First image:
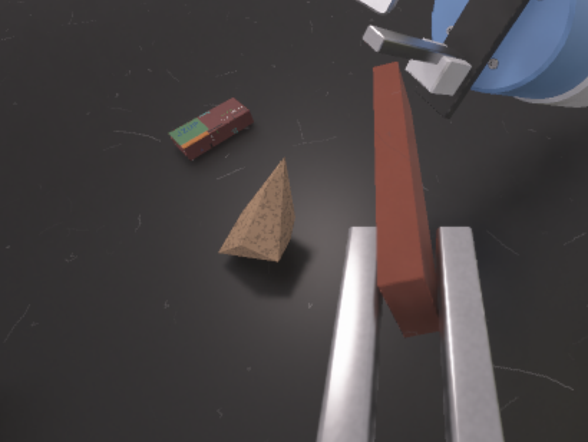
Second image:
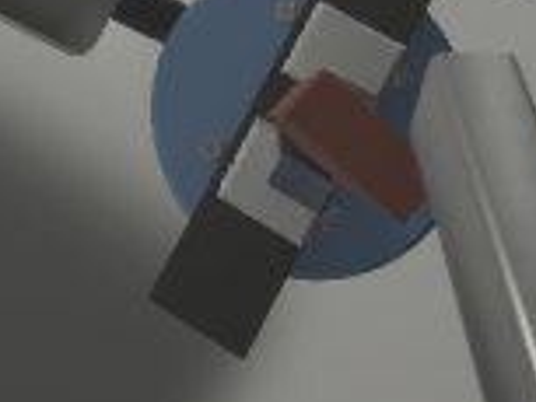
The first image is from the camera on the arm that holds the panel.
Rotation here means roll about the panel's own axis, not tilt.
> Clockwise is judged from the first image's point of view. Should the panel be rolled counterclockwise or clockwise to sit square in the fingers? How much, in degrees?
13° clockwise
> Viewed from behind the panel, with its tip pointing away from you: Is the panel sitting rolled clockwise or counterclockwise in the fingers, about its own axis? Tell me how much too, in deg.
13° counterclockwise
